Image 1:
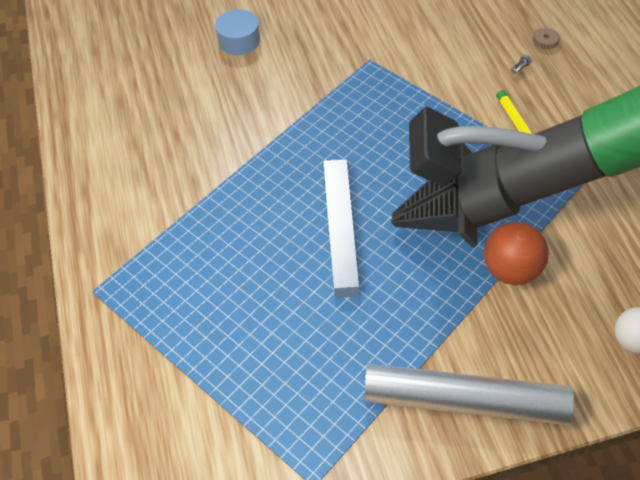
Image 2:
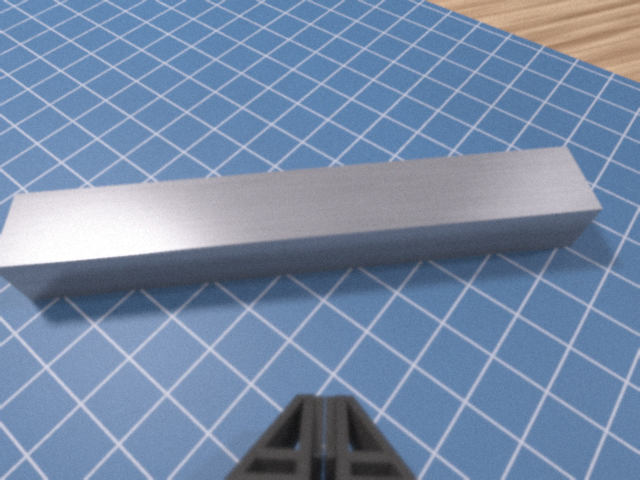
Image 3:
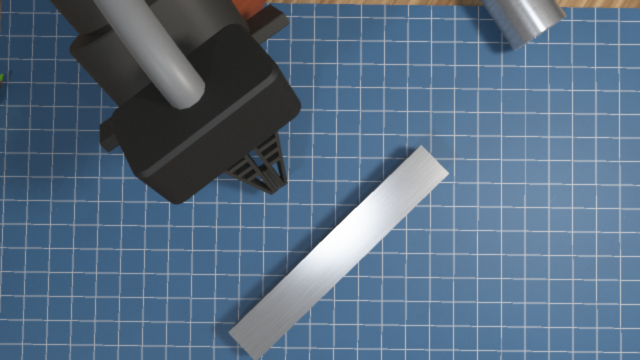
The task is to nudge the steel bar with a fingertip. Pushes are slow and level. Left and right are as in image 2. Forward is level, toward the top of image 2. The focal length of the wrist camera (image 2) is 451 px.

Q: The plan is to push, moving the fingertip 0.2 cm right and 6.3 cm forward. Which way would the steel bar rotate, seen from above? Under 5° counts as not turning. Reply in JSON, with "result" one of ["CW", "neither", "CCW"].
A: {"result": "CCW"}
